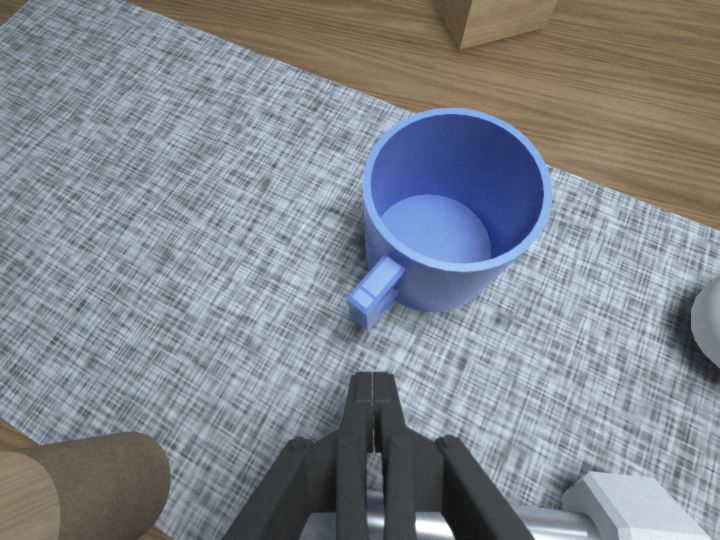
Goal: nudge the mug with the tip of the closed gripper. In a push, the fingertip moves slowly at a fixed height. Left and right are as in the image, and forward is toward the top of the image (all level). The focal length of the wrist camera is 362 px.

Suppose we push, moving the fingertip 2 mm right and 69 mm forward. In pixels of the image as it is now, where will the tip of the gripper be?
(374, 244)

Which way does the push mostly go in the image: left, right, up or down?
up

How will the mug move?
It slides, and turns clockwise by about 30° (seen from above).
